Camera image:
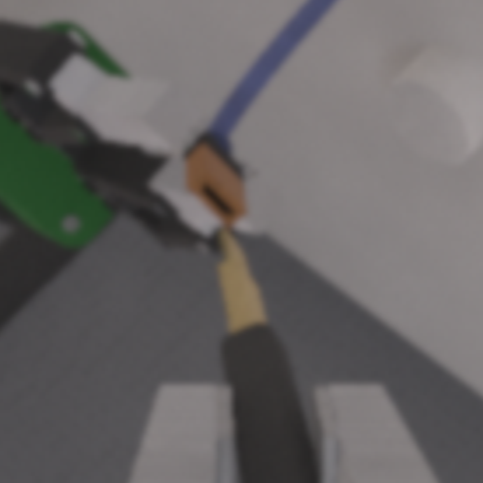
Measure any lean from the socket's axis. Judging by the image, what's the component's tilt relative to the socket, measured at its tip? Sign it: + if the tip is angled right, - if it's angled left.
-4°
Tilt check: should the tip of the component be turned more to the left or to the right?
right
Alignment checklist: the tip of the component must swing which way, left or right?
right
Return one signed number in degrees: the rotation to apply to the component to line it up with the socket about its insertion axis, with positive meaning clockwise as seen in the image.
-14
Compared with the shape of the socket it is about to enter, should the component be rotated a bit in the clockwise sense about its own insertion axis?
No
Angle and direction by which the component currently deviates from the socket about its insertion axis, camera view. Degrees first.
14° clockwise
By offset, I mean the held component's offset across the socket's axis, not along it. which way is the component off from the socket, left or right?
right
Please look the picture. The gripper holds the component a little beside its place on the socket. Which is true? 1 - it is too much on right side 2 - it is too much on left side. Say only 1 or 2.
1
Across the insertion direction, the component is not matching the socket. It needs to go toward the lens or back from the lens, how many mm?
Toward the lens, 8.5 mm.
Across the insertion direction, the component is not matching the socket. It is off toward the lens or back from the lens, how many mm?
Back from the lens, 8.5 mm.
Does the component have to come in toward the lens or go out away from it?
in
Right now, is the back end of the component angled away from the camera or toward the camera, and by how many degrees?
Away from the camera, 9 degrees
